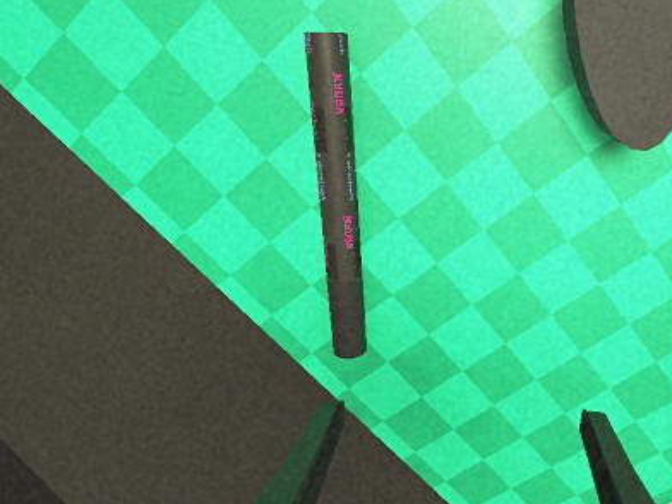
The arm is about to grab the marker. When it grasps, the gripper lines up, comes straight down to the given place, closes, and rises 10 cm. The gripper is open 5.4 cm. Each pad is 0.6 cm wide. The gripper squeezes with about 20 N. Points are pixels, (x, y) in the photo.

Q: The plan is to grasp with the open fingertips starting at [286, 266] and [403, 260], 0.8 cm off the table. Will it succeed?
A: Yes
